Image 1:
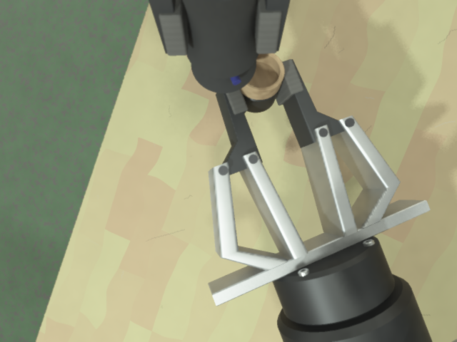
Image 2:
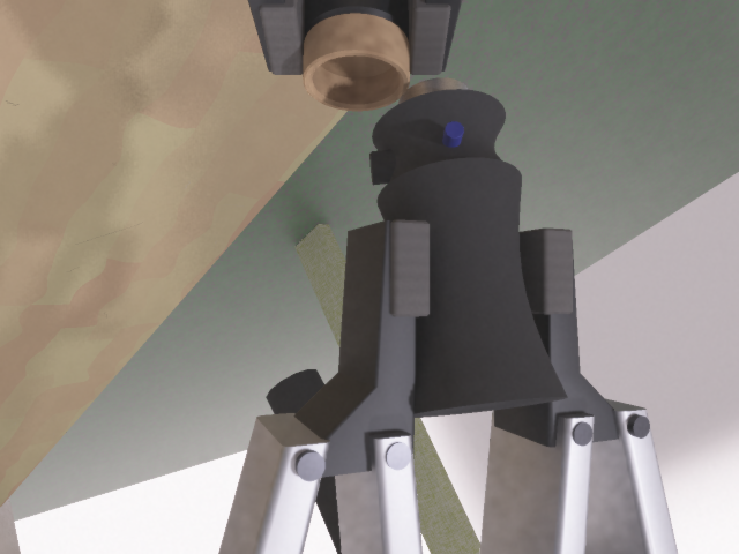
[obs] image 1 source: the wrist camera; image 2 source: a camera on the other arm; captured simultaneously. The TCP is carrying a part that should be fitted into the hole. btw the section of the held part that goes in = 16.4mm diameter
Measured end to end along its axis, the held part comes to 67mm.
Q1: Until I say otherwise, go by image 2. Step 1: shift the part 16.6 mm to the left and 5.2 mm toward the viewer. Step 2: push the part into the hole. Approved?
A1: Not yet. Swing the part's back end 6° to the left and 3° away from the viewer, pivoting on its tip. Then make that move, and guide it straight in.
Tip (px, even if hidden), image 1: x=224, y=71
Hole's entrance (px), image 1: x=260, y=69
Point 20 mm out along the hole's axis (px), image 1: x=267, y=41
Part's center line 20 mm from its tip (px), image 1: x=222, y=47
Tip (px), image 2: x=433, y=100
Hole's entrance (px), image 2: x=356, y=84
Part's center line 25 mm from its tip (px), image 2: x=450, y=203
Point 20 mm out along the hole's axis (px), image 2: x=355, y=171
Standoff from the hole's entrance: 1.1 mm
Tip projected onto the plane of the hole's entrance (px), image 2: x=433, y=95
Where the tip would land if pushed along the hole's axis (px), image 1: x=224, y=72
